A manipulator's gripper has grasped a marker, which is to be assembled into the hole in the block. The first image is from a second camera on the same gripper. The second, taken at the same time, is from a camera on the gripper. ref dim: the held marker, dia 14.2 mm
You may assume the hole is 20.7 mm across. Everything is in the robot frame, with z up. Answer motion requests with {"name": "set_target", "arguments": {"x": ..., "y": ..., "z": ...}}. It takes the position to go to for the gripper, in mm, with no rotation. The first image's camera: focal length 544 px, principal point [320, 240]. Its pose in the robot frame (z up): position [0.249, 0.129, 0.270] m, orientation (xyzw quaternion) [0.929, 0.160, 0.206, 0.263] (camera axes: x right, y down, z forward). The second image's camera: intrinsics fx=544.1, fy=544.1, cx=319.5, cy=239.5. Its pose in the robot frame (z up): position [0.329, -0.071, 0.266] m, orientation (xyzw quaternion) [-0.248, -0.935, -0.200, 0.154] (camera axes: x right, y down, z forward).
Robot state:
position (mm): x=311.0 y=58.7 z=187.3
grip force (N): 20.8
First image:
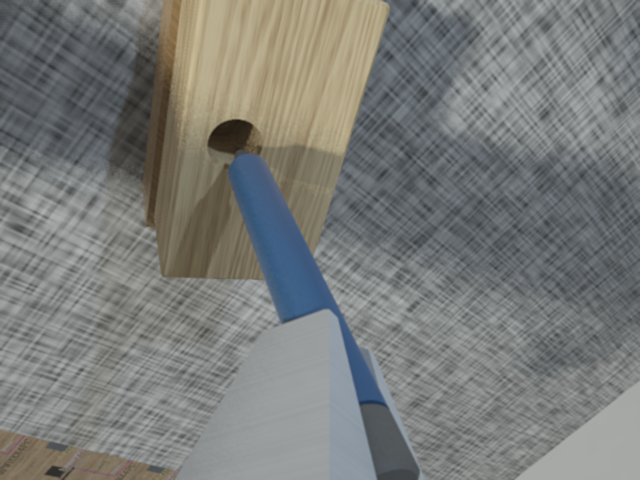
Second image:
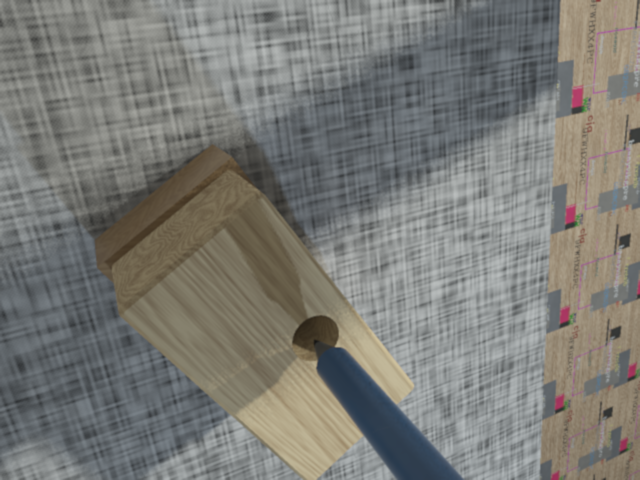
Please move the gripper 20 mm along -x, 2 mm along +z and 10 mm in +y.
{"name": "set_target", "arguments": {"x": 291.0, "y": 68.7, "z": 189.3}}
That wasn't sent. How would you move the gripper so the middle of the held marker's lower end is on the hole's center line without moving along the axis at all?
{"name": "set_target", "arguments": {"x": 309.9, "y": 59.3, "z": 187.3}}
